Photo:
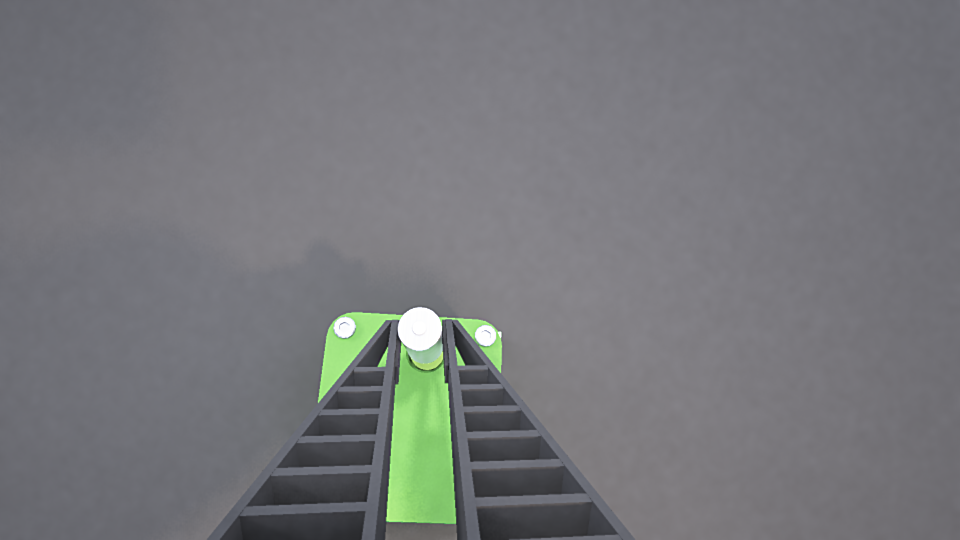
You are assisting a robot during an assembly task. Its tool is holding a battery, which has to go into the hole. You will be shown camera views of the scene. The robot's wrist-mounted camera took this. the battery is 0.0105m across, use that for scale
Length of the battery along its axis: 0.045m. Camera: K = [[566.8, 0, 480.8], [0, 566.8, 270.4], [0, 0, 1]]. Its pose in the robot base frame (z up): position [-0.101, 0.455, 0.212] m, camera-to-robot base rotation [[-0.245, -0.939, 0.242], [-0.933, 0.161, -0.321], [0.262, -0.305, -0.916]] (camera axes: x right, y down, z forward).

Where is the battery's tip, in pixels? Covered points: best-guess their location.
(427, 353)
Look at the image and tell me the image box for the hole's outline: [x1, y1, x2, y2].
[408, 334, 444, 370]
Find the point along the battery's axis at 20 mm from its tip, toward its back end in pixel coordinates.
(424, 343)
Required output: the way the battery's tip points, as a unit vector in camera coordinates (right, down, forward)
[-0.05, 0.27, 0.96]
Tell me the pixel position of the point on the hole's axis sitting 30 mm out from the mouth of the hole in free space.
(425, 331)
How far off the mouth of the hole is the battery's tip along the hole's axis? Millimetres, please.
Can't tell exactly from nearly end-on: about 0 to 8 mm. A side view would help.
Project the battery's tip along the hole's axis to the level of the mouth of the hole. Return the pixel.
(427, 354)
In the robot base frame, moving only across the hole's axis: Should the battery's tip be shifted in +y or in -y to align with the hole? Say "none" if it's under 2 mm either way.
none
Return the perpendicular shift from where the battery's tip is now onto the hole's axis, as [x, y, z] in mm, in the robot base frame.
[0.7, 0.2, -0.1]
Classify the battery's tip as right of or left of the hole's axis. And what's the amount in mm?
0 mm
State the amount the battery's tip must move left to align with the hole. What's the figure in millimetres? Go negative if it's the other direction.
0
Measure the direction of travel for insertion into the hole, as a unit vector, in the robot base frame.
[-0.05, -0.17, -0.98]
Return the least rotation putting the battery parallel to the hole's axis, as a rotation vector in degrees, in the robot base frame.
[3, 2, -1]
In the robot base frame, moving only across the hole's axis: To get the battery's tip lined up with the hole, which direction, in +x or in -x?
+x
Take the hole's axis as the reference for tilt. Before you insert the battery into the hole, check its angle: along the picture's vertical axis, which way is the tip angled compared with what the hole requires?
Up
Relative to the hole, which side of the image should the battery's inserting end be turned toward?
Left
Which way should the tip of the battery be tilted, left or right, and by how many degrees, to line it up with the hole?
Left, 2 degrees
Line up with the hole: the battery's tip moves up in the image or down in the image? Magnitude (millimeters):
up, 1 mm
